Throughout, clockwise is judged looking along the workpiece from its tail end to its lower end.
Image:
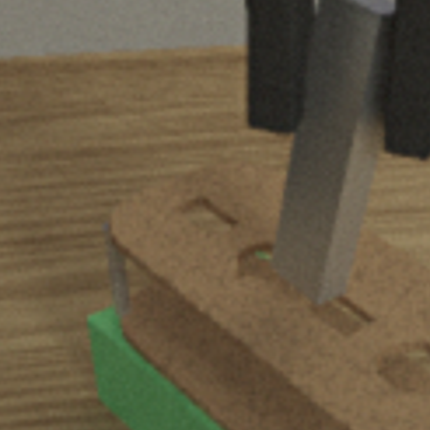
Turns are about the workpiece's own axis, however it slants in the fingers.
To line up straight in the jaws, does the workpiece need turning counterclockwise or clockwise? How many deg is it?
counterclockwise, 30°
